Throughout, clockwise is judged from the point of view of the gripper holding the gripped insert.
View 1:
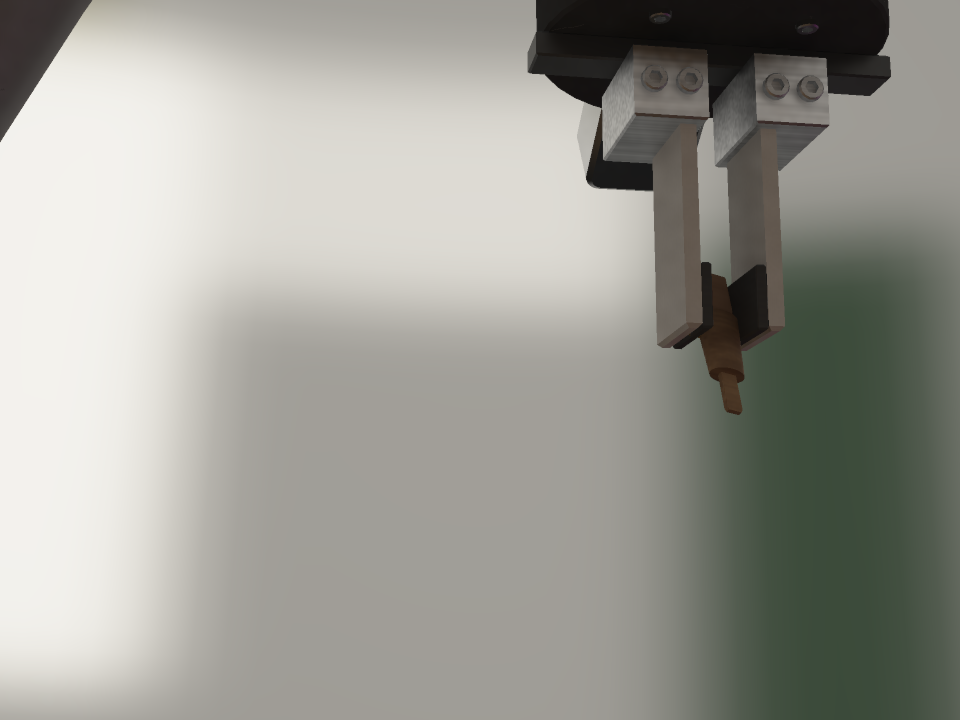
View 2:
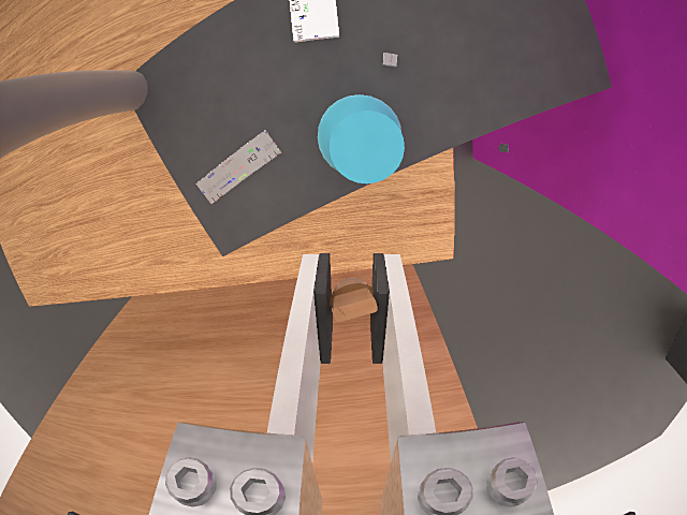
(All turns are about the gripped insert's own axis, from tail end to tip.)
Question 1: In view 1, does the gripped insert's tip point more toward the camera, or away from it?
toward
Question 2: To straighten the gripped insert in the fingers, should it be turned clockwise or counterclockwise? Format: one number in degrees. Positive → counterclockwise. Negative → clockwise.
-15
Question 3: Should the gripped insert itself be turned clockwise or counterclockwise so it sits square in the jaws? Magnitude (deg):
clockwise, 15°
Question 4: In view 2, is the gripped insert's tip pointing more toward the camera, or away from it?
away
